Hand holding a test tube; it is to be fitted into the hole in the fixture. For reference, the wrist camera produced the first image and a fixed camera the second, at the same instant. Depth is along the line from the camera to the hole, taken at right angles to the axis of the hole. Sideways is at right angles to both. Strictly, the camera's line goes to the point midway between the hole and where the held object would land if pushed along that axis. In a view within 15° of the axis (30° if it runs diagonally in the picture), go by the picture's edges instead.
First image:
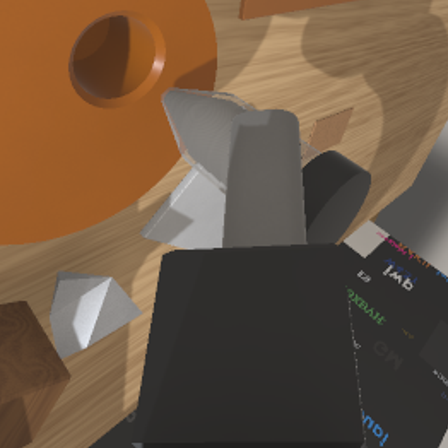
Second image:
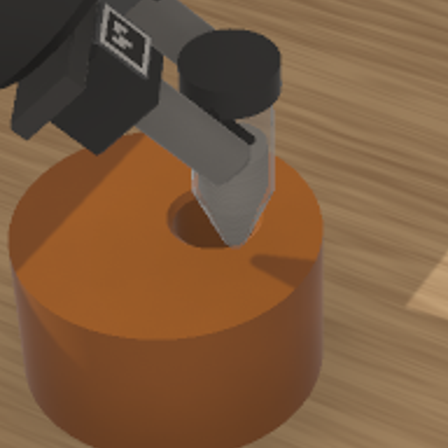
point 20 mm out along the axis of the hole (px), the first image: (165, 96)
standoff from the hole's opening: 4 mm
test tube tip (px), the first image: (169, 96)
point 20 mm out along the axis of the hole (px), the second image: (212, 161)
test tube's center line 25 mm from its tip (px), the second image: (233, 171)
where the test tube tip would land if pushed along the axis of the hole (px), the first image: (160, 89)
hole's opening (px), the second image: (214, 216)
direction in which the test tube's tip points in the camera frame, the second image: [0.05, 0.66, 0.75]

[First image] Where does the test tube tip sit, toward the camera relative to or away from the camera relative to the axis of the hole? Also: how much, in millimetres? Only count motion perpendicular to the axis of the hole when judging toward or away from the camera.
away, 17 mm

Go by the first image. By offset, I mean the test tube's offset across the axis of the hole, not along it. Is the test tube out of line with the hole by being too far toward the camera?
No
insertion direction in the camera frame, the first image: [-0.71, -0.51, 0.48]
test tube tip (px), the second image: (235, 241)
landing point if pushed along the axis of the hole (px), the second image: (235, 253)
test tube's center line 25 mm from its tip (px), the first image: (224, 138)
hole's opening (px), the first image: (121, 62)
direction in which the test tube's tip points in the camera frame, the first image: [-0.71, -0.51, 0.48]
